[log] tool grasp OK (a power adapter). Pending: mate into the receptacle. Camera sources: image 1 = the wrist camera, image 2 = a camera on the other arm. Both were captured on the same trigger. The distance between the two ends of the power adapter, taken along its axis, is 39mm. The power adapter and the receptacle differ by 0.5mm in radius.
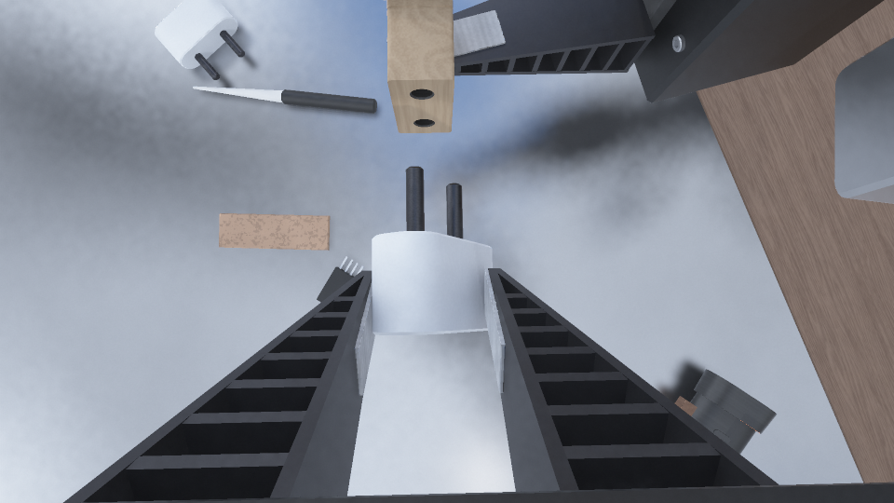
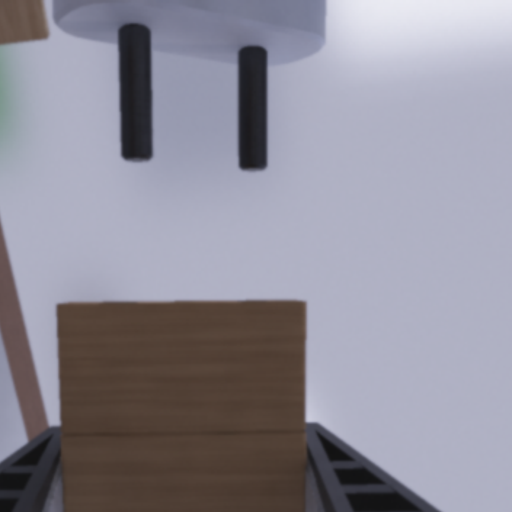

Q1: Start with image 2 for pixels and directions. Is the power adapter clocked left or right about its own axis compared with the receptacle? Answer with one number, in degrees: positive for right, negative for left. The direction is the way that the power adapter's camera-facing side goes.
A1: 31

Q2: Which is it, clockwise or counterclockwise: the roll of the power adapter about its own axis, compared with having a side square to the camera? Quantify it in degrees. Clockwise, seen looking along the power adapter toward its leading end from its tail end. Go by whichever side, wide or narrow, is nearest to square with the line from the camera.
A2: counterclockwise, 32°

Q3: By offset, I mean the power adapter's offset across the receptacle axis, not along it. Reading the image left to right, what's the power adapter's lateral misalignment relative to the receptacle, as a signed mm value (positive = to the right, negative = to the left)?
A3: +2.4 mm

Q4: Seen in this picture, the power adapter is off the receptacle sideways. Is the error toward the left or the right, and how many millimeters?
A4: Toward the right, 2.4 mm

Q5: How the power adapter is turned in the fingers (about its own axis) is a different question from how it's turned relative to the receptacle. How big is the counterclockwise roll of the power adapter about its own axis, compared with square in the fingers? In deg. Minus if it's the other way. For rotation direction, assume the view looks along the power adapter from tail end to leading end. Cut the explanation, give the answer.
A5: 31

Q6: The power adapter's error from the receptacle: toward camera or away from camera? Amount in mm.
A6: Toward camera, 3.0 mm.

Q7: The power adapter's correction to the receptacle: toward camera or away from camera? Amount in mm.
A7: Away from camera, 3.0 mm.
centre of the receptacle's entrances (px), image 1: [423, 109]
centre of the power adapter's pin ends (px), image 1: [435, 176]
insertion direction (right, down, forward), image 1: [-0.02, -0.99, 0.13]
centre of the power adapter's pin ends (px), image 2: [197, 165]
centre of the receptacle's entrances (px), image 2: [182, 301]
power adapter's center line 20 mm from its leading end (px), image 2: [196, 15]
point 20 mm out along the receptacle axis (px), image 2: [180, 161]
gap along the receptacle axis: 19.0 mm
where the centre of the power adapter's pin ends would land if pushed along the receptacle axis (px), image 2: [199, 301]
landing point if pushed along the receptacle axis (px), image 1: [434, 105]
